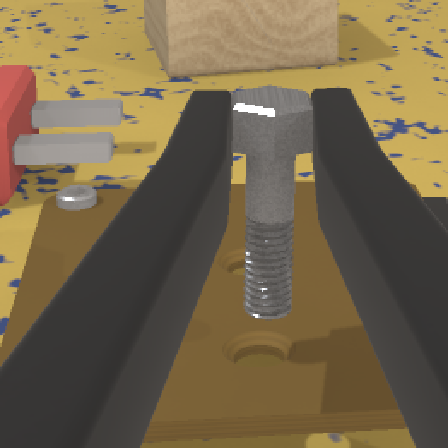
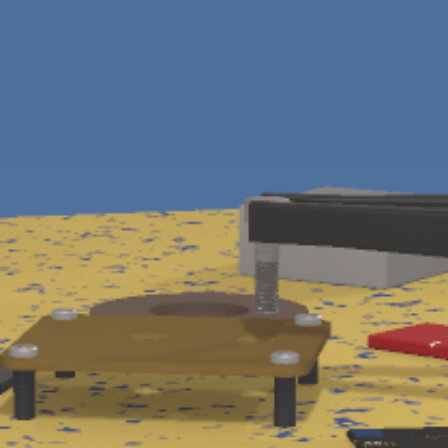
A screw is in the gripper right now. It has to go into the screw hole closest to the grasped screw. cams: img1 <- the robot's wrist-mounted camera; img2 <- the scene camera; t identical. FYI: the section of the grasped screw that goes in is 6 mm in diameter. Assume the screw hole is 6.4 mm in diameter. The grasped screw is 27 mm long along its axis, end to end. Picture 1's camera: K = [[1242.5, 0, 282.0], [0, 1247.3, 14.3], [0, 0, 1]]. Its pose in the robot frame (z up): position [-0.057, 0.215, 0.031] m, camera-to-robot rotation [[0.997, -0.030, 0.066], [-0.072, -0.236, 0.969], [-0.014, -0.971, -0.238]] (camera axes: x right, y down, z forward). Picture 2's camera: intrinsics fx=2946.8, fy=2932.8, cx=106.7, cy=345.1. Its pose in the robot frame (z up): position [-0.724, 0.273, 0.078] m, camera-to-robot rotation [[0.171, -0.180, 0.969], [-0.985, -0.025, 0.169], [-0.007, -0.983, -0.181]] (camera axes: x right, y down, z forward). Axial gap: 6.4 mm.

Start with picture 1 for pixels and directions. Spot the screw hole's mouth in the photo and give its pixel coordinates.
(259, 348)
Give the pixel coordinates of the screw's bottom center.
(267, 309)
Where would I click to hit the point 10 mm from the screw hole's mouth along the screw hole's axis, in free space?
(257, 274)
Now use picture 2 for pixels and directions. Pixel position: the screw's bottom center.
(266, 312)
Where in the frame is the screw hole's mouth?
(256, 339)
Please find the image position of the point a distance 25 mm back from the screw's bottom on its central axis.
(267, 206)
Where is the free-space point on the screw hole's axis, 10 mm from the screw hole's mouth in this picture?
(256, 297)
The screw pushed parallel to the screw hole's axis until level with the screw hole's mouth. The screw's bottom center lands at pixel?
(266, 338)
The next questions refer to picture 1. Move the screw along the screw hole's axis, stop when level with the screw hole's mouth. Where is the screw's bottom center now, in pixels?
(268, 356)
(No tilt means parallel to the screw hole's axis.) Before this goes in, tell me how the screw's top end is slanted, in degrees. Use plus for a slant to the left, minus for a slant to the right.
-2°
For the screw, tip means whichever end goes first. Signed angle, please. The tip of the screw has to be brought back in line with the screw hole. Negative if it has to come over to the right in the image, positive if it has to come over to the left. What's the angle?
-2°
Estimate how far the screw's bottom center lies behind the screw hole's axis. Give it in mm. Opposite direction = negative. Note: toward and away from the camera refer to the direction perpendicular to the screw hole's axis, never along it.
-2.1
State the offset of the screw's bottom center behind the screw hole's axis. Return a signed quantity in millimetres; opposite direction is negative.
-2.1
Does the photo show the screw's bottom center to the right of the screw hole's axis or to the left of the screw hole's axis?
Right
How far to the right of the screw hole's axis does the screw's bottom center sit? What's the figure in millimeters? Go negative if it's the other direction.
1.1
